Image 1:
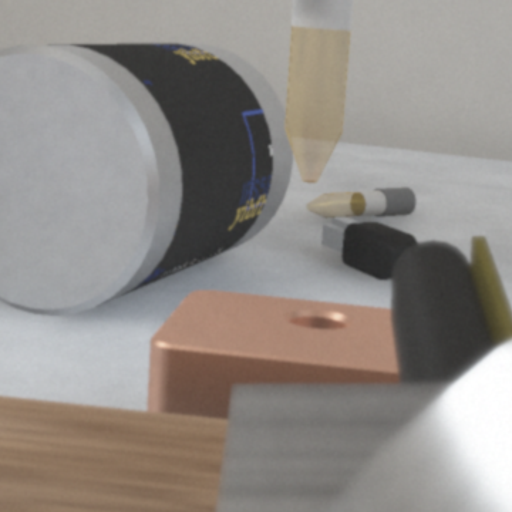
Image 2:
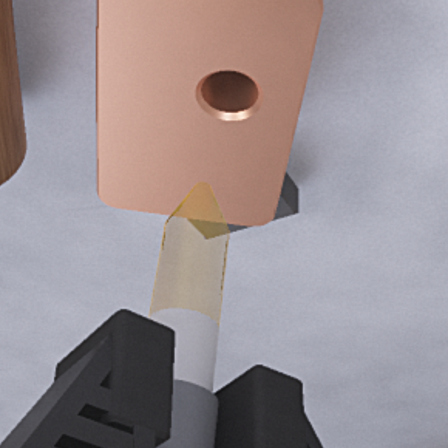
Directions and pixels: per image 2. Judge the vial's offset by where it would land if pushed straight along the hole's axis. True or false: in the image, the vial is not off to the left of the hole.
False
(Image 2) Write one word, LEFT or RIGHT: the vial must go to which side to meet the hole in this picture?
RIGHT
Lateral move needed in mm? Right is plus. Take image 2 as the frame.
2.4 mm
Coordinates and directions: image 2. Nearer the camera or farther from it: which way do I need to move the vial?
Farther from it.
